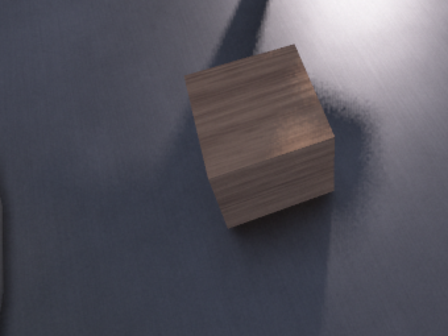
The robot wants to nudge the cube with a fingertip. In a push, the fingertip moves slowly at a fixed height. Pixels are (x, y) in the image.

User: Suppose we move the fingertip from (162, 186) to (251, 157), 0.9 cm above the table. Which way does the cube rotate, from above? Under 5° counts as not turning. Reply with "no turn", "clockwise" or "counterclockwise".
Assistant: no turn
